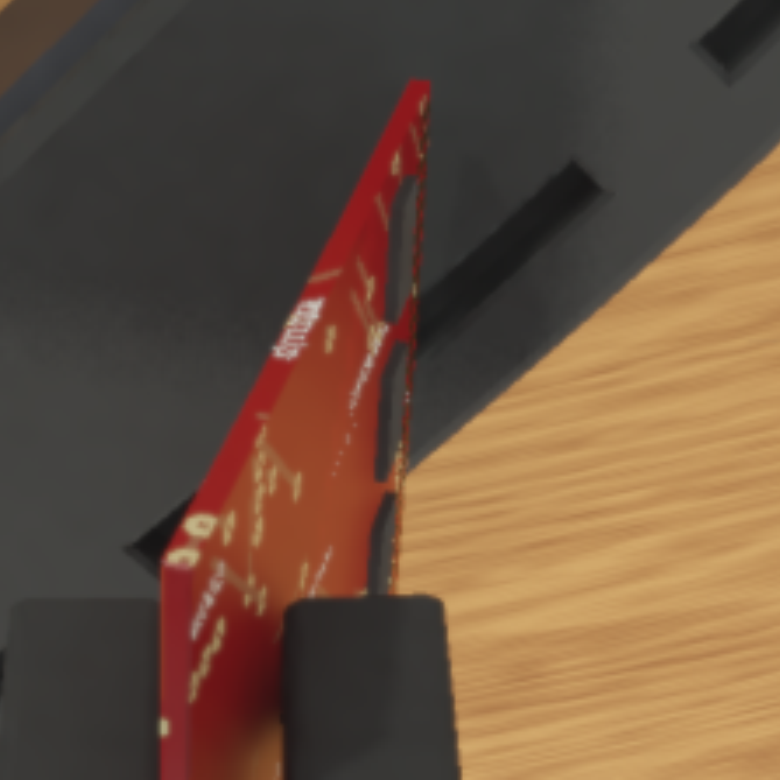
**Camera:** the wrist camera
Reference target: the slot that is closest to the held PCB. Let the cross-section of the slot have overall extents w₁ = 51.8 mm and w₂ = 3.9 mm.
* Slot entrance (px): (360,383)
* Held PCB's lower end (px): (405,356)
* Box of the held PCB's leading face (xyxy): [379, 84, 431, 589]
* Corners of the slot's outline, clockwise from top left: (130,548), (573,162), (605,193), (162,575)
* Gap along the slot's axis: 2 mm
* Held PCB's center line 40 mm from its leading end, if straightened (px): (410,630)
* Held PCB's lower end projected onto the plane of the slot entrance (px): (404,343)
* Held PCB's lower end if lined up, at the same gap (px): (359,396)
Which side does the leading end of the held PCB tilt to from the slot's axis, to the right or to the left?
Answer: Right
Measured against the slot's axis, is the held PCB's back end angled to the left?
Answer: Yes
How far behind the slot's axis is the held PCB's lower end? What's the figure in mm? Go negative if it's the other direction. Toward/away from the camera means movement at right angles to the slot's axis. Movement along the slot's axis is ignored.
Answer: -4
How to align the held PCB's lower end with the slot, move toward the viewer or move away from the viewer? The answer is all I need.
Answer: Away
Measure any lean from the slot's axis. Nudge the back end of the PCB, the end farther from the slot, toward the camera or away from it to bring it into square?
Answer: Toward the camera
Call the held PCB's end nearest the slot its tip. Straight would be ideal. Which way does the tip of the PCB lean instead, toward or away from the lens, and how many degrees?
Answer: Toward the lens, 4.5°
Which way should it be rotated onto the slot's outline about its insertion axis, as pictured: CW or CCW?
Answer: CW
